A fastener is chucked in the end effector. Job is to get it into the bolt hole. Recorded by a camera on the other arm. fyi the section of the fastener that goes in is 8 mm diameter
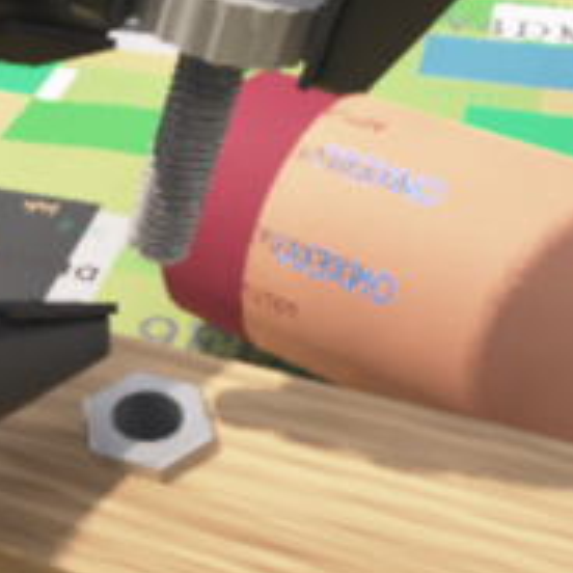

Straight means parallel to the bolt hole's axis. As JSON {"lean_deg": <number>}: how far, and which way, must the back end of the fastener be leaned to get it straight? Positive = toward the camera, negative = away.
{"lean_deg": 4}
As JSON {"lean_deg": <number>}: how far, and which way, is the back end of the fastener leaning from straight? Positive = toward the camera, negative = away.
{"lean_deg": -4}
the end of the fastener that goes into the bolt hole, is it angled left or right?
left
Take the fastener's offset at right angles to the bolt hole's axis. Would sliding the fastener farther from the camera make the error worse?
Yes
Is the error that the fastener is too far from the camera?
Yes
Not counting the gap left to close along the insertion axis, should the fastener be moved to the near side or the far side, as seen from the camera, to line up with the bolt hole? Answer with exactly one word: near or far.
near
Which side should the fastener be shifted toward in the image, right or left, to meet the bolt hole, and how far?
Left, 1.3 mm
